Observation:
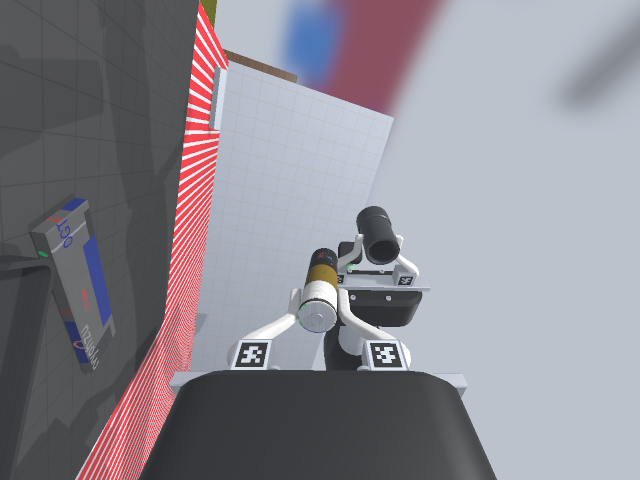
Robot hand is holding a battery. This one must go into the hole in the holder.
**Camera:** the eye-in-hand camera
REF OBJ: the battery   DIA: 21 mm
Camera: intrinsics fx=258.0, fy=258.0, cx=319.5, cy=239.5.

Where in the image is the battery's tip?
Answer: (324, 259)
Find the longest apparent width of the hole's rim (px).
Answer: 29 px
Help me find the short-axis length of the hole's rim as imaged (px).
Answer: 21 px
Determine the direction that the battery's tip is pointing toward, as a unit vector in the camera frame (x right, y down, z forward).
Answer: [0.07, -0.37, 0.93]
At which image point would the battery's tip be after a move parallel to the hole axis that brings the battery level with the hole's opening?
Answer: (324, 254)
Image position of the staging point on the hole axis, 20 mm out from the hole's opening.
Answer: (388, 268)
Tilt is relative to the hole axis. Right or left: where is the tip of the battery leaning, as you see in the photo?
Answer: right
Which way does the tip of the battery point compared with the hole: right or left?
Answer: Right
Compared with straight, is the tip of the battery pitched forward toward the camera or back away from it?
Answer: The tip is pitched back away from the camera.
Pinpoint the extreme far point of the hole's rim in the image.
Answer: (383, 262)
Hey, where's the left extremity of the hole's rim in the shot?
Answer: (368, 254)
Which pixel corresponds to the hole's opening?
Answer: (382, 252)
